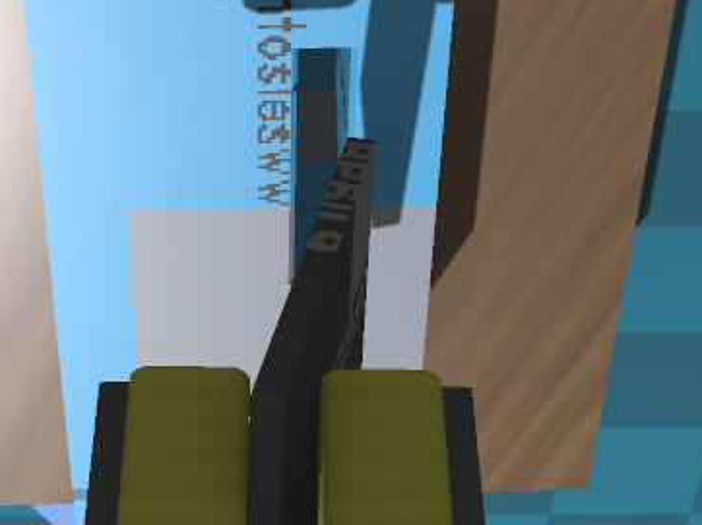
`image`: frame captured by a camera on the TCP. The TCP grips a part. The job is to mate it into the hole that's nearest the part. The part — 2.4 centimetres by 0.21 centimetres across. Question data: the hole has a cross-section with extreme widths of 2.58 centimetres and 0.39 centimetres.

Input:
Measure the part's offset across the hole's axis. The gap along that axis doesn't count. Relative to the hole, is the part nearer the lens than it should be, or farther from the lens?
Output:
Farther
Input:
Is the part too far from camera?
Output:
Yes
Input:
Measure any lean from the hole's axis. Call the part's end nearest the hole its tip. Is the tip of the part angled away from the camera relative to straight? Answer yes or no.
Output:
yes
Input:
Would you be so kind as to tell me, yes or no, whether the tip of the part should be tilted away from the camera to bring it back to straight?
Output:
No
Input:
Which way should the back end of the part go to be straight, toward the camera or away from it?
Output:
Away from the camera, by 19°.
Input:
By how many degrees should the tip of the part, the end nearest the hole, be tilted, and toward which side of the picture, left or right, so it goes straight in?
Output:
13° to the left
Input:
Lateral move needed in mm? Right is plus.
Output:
-1.9 mm
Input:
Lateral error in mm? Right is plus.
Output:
1.9 mm
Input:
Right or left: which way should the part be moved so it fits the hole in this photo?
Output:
left
